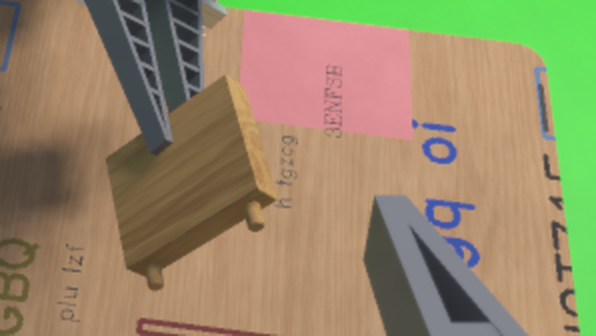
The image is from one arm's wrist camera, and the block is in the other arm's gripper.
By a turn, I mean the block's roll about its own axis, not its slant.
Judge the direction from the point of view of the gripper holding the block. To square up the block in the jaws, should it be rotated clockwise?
yes
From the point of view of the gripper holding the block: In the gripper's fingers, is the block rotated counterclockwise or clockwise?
counterclockwise
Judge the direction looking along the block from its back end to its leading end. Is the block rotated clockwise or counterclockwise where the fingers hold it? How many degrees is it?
counterclockwise, 7.2°
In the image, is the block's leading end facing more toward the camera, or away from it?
toward
